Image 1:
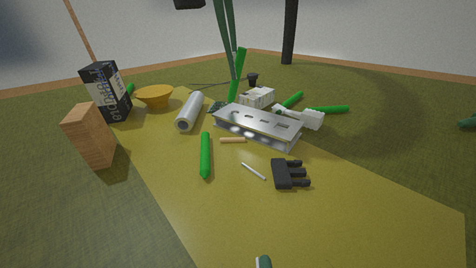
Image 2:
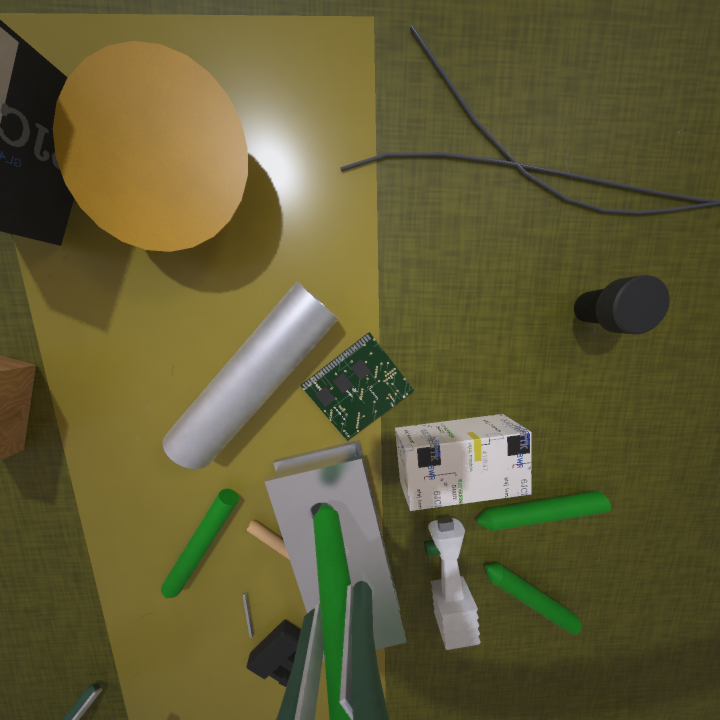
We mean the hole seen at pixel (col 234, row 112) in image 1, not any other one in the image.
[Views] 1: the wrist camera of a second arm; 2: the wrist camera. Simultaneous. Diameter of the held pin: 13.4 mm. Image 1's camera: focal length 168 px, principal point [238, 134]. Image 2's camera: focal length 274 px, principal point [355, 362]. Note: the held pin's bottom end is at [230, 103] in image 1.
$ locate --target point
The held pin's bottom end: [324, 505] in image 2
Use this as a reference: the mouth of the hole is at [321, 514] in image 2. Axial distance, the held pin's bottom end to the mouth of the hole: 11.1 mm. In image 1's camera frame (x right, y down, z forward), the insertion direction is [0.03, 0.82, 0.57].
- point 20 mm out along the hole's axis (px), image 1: [234, 101]
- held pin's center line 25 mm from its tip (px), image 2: [330, 550]
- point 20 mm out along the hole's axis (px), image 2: [319, 542]
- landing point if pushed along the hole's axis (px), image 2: [325, 492]
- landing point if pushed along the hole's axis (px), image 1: [230, 109]
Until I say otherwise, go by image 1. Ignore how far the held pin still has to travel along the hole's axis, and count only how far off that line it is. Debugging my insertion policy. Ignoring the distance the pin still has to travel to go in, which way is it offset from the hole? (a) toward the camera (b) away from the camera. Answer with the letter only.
b
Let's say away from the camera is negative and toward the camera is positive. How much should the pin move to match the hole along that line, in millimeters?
+12.9 mm
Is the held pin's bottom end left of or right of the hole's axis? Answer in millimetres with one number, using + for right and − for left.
-7.2
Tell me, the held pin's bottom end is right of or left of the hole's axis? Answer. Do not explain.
left
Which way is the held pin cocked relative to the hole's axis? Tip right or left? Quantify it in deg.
15° left
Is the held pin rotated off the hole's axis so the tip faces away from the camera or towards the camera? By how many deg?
3° away
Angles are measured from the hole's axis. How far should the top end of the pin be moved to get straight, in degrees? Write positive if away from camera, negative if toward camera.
+3°
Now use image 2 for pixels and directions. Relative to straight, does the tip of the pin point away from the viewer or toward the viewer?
toward
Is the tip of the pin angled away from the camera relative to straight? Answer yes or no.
no
